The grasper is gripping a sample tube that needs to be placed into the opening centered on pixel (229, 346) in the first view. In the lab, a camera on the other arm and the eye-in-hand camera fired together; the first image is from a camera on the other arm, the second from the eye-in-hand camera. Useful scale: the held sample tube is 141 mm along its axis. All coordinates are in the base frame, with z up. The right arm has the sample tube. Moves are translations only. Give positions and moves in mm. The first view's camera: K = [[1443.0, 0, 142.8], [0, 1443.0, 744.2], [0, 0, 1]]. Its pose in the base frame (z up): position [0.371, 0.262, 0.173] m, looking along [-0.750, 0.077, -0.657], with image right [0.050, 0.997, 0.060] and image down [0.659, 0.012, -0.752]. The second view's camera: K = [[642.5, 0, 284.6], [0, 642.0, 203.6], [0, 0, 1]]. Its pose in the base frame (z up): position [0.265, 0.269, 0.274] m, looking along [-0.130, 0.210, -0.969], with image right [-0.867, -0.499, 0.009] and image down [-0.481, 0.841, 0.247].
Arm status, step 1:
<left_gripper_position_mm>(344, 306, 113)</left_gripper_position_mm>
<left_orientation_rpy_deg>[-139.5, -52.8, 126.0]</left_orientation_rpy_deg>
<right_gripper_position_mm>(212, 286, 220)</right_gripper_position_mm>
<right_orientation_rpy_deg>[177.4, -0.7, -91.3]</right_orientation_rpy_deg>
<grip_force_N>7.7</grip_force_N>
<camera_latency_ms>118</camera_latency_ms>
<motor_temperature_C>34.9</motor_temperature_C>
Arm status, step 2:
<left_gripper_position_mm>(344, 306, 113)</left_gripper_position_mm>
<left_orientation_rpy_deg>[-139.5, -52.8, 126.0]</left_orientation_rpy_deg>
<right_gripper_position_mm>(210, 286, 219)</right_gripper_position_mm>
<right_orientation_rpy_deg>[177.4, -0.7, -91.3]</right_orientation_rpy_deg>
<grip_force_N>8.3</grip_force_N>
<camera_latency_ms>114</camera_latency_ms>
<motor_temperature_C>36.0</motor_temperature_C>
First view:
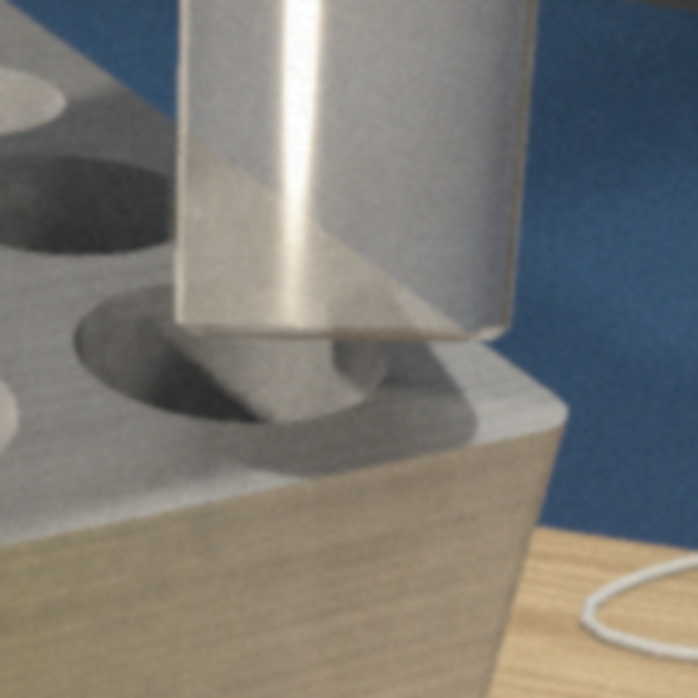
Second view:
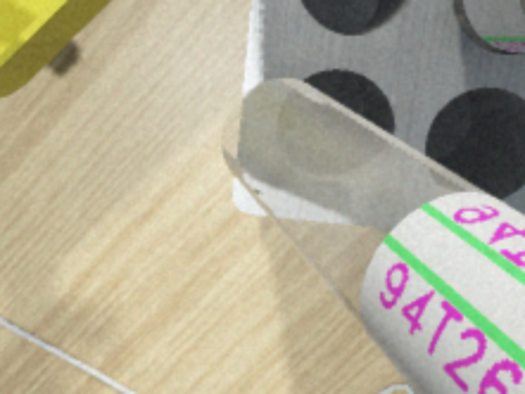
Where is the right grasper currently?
(210, 286, 219)

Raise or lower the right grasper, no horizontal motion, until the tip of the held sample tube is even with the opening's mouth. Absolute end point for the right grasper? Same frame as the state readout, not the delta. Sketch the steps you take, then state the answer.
Now at (210, 286, 219)
Move by (0, 0, -7)
x: 210 + 0 = 210
y: 286 + 0 = 286
z: 219 - 7 = 212
Answer: (210, 286, 212)

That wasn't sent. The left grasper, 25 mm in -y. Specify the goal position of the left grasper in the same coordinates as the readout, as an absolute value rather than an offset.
(344, 281, 113)
